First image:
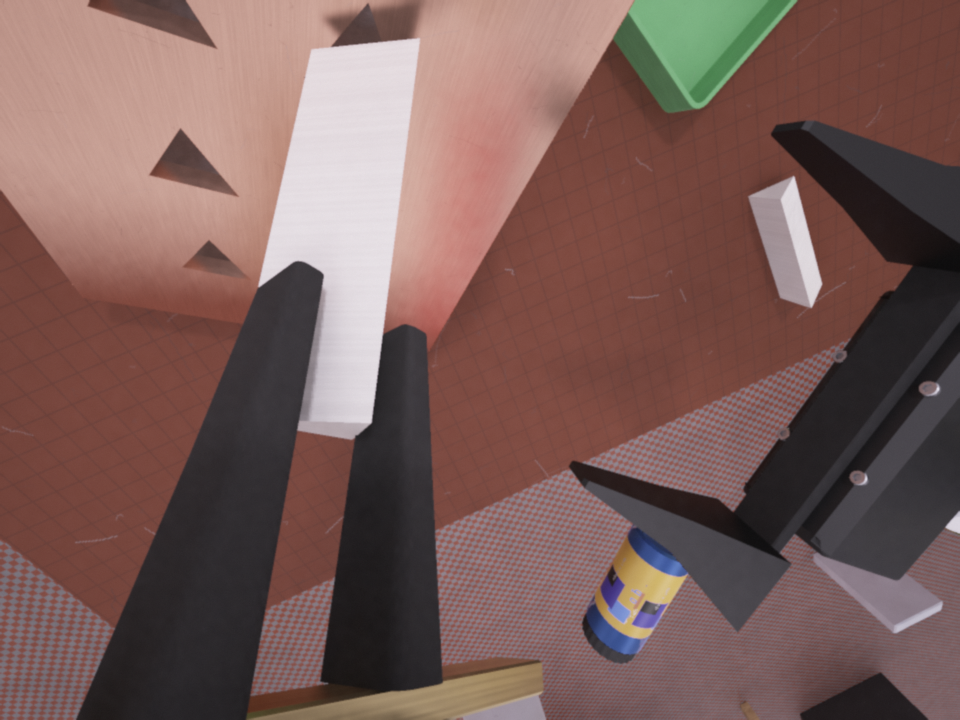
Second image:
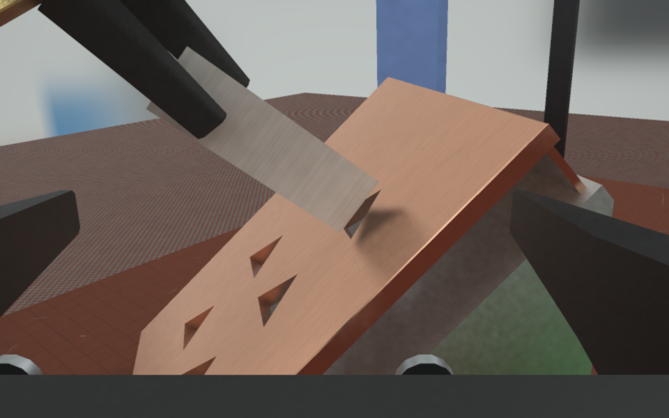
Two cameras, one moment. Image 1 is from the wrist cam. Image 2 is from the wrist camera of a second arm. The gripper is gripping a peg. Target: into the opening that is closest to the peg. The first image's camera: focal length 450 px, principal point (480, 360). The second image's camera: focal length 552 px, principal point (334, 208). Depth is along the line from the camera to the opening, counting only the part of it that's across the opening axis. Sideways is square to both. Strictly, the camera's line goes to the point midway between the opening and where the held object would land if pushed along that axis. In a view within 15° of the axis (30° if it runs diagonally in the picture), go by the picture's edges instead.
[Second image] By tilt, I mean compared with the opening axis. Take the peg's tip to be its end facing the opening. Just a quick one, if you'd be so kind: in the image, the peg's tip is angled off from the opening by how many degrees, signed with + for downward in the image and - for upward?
-9°

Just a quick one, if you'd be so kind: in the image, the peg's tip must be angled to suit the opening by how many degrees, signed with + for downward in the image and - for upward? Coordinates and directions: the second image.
+9°

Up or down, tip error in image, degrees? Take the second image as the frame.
Up 9°

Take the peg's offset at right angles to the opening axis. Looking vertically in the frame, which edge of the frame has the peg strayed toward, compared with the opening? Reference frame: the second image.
The top edge

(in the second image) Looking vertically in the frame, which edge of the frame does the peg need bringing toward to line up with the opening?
The bottom edge

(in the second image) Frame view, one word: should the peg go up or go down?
down

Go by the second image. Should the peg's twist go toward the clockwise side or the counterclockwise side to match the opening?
counterclockwise

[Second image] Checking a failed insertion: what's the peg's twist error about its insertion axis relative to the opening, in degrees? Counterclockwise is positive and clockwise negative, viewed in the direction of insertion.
-32°

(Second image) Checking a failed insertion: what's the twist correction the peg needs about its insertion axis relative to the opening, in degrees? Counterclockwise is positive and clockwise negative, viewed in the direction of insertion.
32°

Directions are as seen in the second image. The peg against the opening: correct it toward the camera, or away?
away
